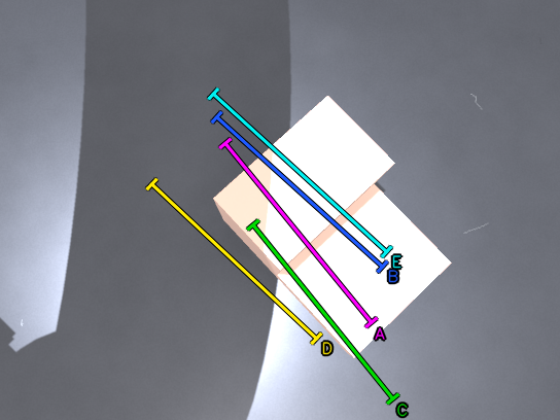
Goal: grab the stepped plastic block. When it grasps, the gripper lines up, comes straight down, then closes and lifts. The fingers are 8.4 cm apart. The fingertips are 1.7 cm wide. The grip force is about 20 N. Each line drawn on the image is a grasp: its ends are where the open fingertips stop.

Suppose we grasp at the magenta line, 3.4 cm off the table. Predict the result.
It's held firmly, and lifts cleanly.
